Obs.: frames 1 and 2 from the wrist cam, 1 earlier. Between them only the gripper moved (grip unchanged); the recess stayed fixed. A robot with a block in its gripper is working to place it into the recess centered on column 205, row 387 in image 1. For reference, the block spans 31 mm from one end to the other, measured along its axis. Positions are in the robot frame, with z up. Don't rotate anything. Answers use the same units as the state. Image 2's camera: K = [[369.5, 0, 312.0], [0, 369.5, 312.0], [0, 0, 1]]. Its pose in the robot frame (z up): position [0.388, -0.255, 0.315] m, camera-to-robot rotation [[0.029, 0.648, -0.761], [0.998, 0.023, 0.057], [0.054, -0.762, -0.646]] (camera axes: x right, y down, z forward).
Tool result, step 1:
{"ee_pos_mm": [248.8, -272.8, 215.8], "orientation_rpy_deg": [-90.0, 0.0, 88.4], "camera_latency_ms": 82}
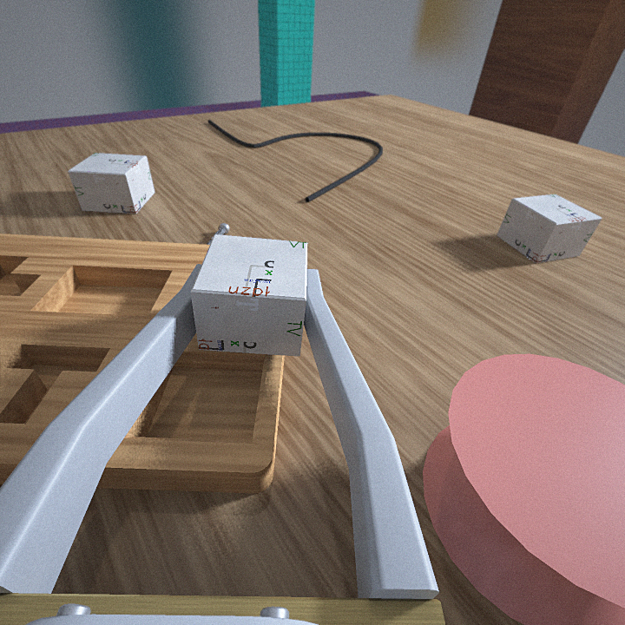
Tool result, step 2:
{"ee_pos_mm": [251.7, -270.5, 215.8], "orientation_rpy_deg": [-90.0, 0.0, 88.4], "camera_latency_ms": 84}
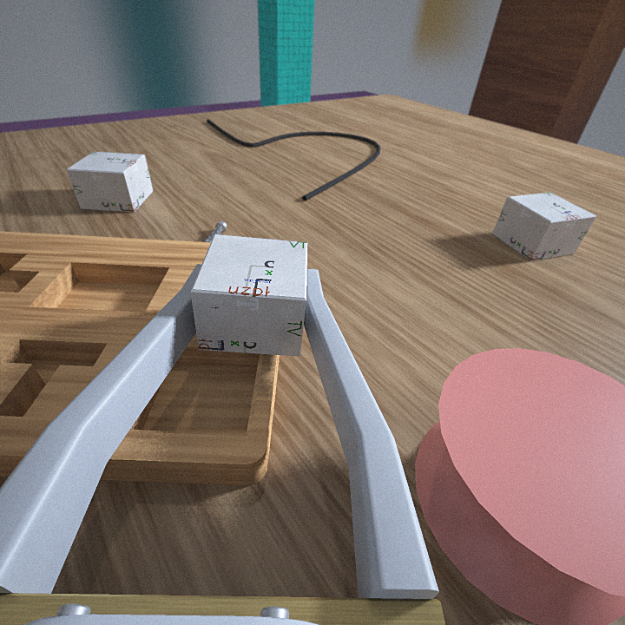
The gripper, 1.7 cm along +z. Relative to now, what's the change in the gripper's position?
[0.0, 0.0, 17.0]
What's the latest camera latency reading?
84 ms
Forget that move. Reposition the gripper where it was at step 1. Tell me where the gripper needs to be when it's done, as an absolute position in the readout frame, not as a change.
[248.8, -272.8, 215.8]
